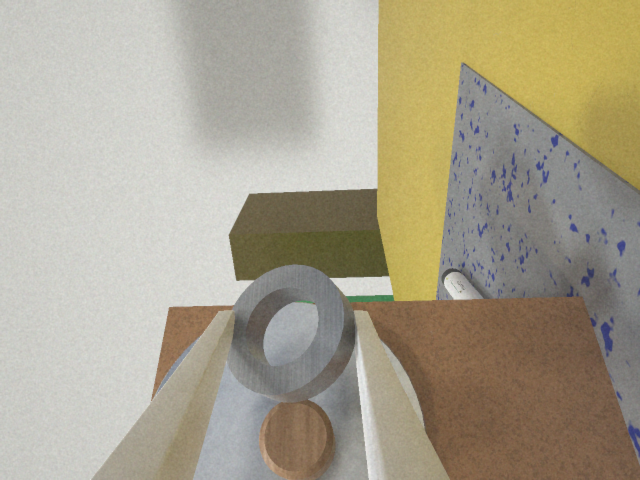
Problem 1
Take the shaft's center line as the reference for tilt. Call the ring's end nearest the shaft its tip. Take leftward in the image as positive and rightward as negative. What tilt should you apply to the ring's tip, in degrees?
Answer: 20°

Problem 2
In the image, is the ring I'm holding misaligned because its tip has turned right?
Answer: Yes

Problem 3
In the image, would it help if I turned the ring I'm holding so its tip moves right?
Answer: No

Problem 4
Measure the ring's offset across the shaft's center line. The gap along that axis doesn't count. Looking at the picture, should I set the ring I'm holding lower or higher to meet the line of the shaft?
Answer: lower

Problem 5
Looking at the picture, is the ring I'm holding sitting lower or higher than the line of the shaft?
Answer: higher

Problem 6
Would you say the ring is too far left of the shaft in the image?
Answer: No
